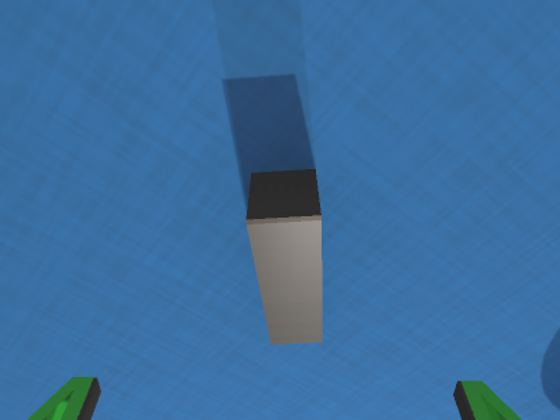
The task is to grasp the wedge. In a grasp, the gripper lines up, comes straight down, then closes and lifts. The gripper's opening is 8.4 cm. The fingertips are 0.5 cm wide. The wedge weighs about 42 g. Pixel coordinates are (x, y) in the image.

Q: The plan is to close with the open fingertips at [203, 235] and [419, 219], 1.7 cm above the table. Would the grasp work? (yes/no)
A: yes
